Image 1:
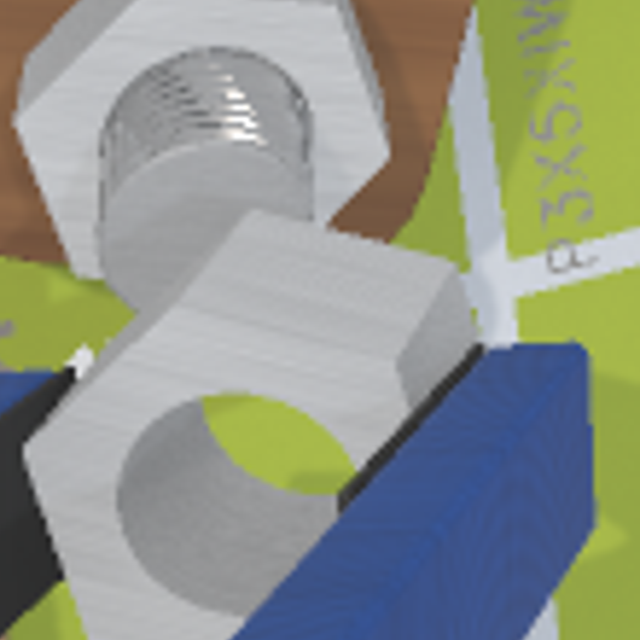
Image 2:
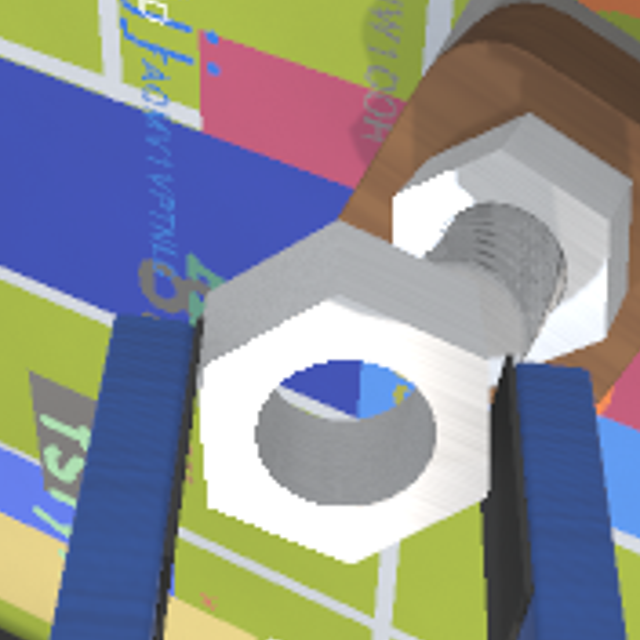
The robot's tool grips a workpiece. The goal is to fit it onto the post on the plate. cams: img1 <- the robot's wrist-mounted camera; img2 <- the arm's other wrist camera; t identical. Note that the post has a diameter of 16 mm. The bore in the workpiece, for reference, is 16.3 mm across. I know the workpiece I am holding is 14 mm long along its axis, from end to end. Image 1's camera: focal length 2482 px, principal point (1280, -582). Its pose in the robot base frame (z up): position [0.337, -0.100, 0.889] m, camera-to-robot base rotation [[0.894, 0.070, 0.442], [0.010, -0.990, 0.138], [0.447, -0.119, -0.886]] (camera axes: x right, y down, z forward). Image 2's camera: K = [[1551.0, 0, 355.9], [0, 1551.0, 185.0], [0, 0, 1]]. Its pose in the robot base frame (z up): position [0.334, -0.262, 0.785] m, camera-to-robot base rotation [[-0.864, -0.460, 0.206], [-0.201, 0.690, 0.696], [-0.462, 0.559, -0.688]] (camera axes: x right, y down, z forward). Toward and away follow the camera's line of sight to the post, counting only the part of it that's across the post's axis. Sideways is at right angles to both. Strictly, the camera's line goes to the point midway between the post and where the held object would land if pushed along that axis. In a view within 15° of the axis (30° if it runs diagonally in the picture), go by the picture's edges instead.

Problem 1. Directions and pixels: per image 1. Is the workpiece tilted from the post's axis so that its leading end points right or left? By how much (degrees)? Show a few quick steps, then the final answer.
Leading end at (314, 391)
10 mm back along its center line: (261, 473)
If it were straight, that would be at (318, 469)
The difference has a component of 58.2 px left
At about 15.98 px/mm, that's 58.2 / 15.98 = 3.6 mm
Its rear end leans asin(3.6 / 10) = 21° that way, so its leading end points right
So: right, 21 degrees
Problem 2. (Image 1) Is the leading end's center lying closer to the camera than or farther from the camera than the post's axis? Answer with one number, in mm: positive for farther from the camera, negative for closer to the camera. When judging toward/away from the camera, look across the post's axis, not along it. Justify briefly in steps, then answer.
Image 1: leading end at (314, 391), post at (206, 235)
Image 2: leading end at (344, 351), post at (457, 330)
Let g be the gap along the axis, d the offset away from image 1's camera, and s the offset to the right in image 1
s ≈ 7.2 mm
In image 1 it looks 11.5 mm out along the axis: 0.45 g + 0.89 d - 0.03 s = 11.5
In image 2 it looks 7.8 mm out along the axis: 0.52 g - 0.83 d + 0.2 s = 7.8
Solving: g = 18.4 mm, d = 3.9 mm
So: 3.9
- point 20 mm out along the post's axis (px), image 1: (203, 370)
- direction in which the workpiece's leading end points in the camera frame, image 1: [-0.02, -0.17, 0.99]
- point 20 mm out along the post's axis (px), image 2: (397, 420)
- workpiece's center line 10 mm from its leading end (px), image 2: (345, 412)
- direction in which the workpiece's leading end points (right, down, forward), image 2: [-0.01, -0.46, 0.89]
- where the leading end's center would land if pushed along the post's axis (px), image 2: (404, 275)
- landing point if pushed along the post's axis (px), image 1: (306, 267)
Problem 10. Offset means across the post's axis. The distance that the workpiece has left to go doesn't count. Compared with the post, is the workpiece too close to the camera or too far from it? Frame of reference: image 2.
Too close
